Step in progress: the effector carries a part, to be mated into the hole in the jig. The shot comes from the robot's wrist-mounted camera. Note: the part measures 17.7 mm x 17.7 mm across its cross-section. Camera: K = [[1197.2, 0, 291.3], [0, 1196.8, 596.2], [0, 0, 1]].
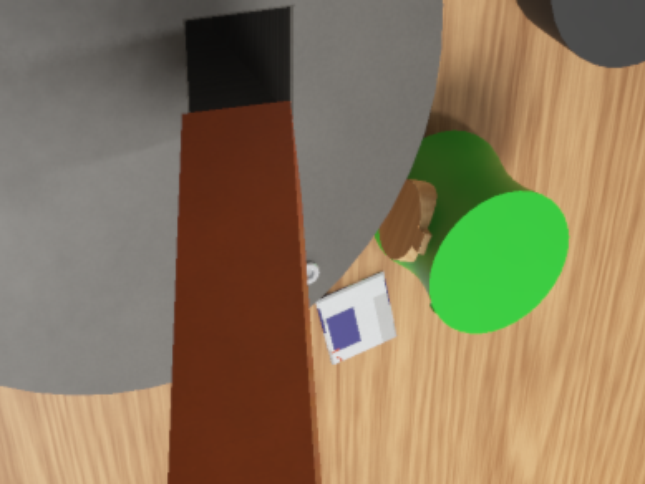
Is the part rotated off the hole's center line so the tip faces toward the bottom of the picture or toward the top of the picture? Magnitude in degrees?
Up, 7 degrees
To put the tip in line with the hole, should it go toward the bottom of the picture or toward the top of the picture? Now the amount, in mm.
Up, 3.2 mm
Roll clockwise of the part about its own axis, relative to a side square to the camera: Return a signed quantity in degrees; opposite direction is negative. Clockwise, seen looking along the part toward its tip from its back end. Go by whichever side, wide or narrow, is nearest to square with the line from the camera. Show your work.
Across its tip, its midline runs from (197, 158) to (289, 147)
Square to the camera, that would run from (196, 153) to (290, 152)
So it's rolled about 7° anticlockwise
Answer: -7
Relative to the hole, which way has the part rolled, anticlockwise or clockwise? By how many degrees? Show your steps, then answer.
Across its tip, its midline runs from (197, 158) to (289, 147)
Matched to the hole, that would run from (196, 152) to (290, 153)
So it's rolled about 8° anticlockwise
Answer: Anticlockwise, 8 degrees
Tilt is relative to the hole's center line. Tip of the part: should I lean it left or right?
Left.
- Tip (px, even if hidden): (243, 153)
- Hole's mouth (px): (240, 71)
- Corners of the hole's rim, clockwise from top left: (185, 21), (291, 7), (290, 117), (191, 132)
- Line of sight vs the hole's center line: 28 degrees
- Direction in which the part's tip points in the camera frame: [-0.04, -0.79, 0.61]
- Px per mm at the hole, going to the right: 5.3
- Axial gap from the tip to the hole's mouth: 24.4 mm
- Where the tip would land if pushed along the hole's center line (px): (198, 96)
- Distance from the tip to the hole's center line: 8.7 mm
